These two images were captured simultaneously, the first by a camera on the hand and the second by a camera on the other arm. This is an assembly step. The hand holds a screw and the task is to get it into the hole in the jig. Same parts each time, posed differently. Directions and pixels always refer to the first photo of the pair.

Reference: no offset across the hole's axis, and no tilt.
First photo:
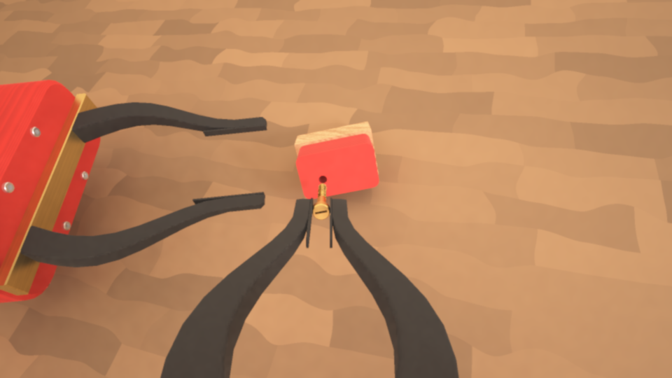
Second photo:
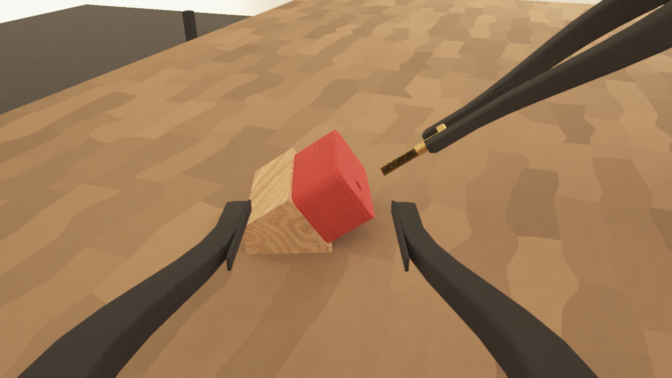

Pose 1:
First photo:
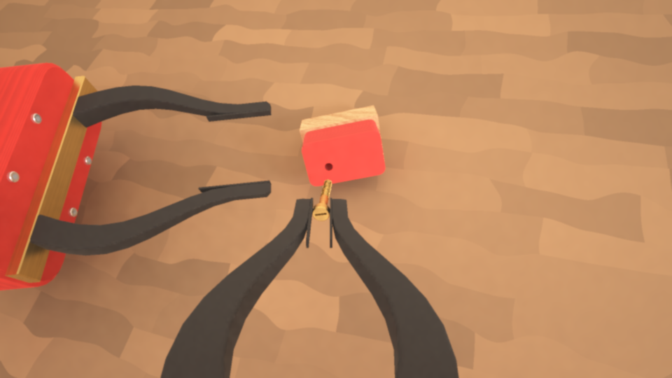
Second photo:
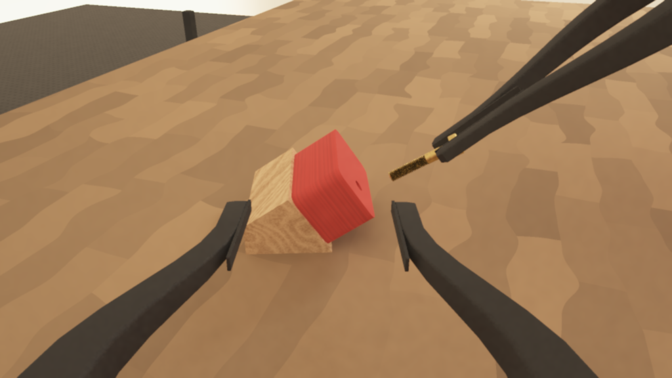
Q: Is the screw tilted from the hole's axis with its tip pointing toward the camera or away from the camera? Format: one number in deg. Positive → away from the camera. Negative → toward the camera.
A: -3
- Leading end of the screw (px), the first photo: [328, 182]
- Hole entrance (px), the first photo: [328, 166]
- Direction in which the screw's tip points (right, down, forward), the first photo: [0.10, -0.50, 0.86]

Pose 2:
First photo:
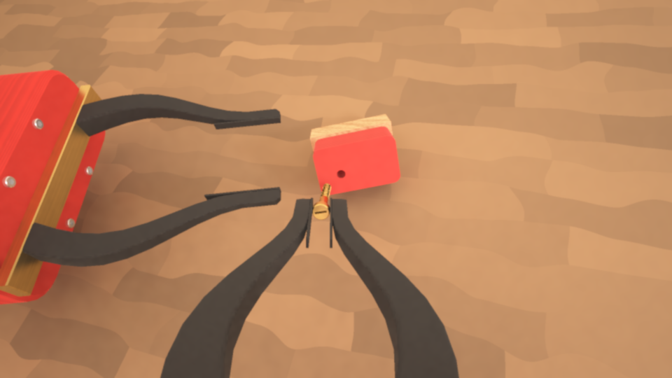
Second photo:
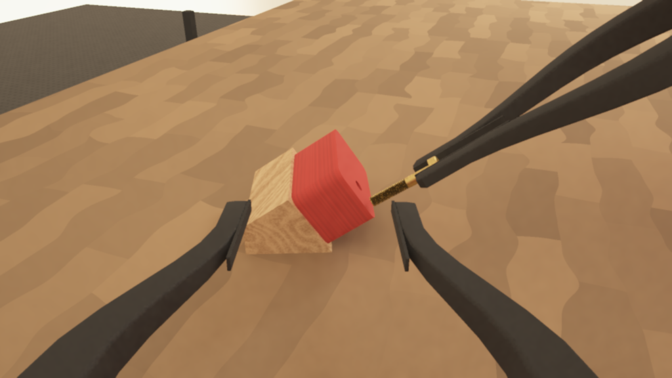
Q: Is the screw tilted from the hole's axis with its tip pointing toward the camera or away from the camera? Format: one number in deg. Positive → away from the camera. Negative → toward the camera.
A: 0
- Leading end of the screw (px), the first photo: [327, 186]
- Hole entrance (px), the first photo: [341, 174]
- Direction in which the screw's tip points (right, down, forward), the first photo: [0.08, -0.40, 0.91]

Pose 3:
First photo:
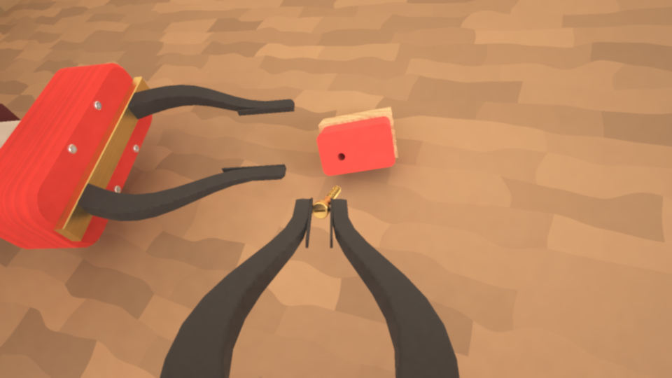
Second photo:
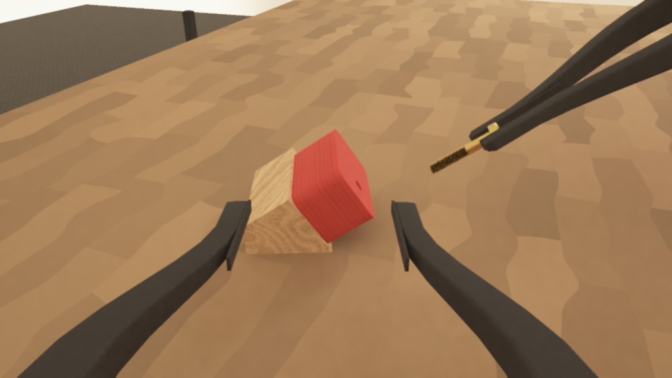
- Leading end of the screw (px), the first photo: [337, 189]
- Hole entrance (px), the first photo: [341, 156]
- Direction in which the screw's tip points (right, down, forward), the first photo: [0.28, -0.34, 0.90]
